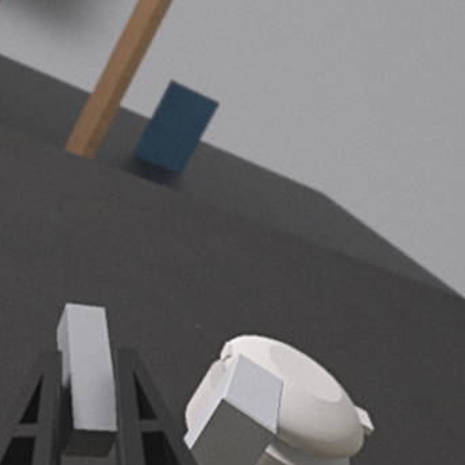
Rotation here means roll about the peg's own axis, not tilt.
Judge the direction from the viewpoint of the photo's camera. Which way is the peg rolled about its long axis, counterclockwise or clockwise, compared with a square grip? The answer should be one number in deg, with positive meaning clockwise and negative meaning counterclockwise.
16
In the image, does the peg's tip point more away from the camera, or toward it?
Away
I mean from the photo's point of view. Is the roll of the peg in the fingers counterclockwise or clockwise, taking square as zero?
Clockwise
